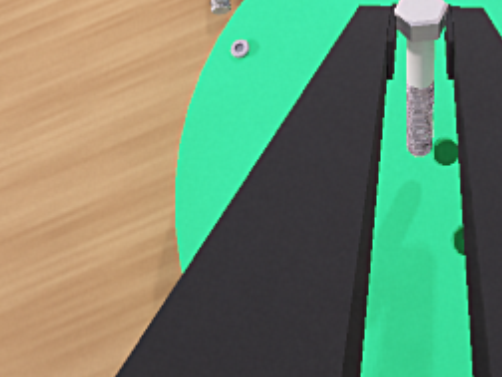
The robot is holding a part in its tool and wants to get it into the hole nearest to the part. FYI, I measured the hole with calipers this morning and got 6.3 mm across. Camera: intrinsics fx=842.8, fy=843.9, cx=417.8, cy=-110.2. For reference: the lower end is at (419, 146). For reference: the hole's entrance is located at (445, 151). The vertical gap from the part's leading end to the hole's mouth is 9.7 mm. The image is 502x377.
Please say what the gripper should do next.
Tilt the part's back end 9 degrees left and 24 degrees toward the bottom of the picture, pivoting on its lower end. Move the part 4.7 mm right and 0.9 mm toward the top of the picture. Then slide it straight in.
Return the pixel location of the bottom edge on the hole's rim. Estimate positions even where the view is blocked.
(446, 165)
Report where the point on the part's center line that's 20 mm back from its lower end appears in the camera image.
(420, 87)
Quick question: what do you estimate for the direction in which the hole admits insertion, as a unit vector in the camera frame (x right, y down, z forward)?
[0.16, 0.49, 0.86]
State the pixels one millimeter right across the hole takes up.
4.2
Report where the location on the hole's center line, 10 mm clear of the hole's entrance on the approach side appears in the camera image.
(439, 141)
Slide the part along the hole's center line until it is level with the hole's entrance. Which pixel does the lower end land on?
(426, 156)
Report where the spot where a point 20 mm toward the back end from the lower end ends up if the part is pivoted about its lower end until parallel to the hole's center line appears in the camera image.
(403, 124)
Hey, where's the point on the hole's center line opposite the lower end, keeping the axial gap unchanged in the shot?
(440, 141)
